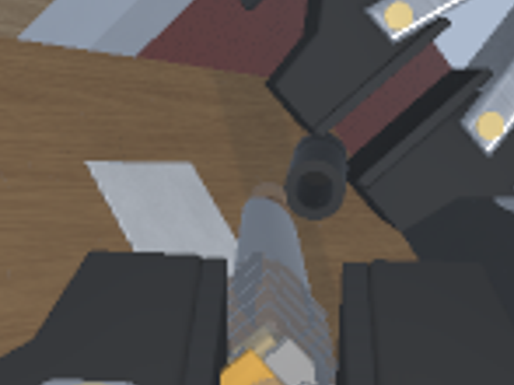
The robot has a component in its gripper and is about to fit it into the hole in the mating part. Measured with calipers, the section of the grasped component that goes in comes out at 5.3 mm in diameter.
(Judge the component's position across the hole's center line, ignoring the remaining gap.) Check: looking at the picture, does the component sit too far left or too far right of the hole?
Too far left
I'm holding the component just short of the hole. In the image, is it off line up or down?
up
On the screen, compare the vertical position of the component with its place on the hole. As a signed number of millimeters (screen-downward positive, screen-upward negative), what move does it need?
+1.2 mm
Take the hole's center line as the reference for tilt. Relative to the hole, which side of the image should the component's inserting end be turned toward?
Right
